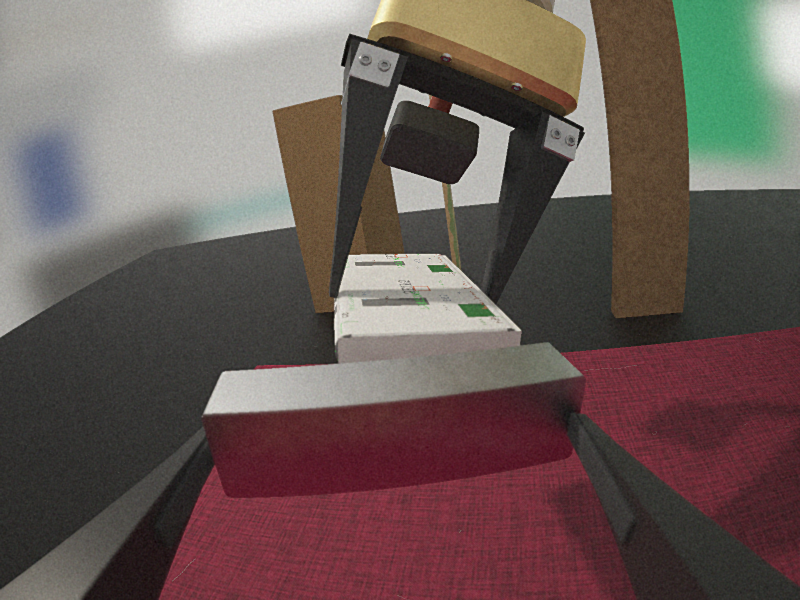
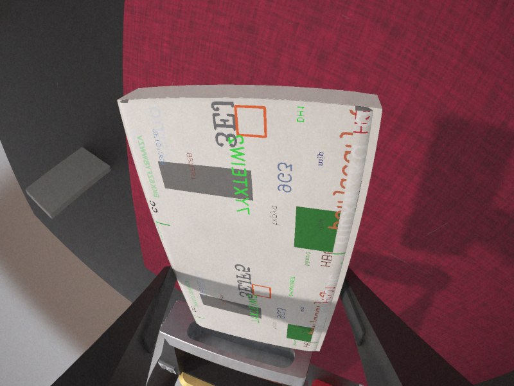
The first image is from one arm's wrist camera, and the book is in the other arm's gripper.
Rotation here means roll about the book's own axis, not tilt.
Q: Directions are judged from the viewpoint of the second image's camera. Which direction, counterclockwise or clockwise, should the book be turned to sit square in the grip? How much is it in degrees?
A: 17° counterclockwise
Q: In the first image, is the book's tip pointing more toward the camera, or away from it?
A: toward
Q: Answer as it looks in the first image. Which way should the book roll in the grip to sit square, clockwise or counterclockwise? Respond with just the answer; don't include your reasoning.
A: clockwise
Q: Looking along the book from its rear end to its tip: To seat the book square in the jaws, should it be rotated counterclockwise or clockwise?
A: counterclockwise
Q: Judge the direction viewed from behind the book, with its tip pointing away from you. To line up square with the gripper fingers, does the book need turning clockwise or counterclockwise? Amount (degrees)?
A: 17° counterclockwise
